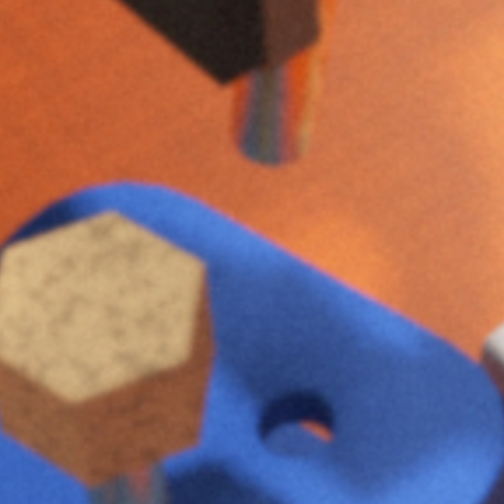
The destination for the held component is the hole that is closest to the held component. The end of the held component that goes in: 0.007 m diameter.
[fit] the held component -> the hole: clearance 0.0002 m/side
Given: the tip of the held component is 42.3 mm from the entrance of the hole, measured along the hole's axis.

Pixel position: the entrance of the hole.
(295, 423)

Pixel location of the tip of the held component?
(271, 135)

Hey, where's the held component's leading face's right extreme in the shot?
(303, 134)

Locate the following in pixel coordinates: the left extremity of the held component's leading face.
(238, 136)

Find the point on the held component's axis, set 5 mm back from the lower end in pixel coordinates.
(275, 103)

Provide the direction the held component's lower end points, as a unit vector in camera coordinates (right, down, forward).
[-0.09, 0.54, 0.84]

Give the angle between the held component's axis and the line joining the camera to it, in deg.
32°

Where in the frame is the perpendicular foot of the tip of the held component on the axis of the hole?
(271, 135)

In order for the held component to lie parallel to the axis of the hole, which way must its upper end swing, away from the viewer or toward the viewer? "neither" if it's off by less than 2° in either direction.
away

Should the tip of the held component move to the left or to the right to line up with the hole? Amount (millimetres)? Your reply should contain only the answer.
0.0 mm

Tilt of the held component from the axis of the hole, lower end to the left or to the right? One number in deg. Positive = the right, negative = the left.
-7

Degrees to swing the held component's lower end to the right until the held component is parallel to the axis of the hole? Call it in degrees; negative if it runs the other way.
7
